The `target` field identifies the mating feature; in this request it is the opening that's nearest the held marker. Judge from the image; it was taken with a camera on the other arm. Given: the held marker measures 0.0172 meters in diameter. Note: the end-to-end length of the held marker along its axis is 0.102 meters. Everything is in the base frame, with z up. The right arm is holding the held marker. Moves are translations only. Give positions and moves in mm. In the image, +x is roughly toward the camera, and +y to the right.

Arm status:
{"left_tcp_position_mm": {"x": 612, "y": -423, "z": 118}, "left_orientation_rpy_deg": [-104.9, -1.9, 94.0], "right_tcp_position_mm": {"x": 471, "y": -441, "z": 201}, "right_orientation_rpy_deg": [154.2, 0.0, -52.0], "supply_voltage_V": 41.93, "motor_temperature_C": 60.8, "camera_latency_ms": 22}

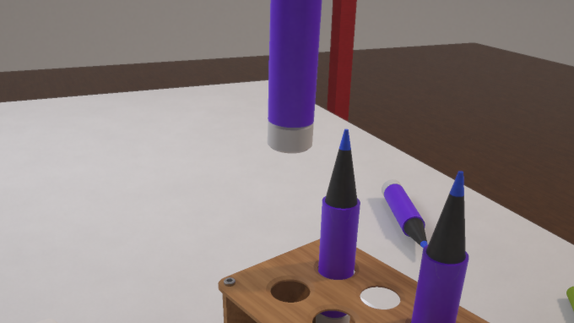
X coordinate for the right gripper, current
471 mm
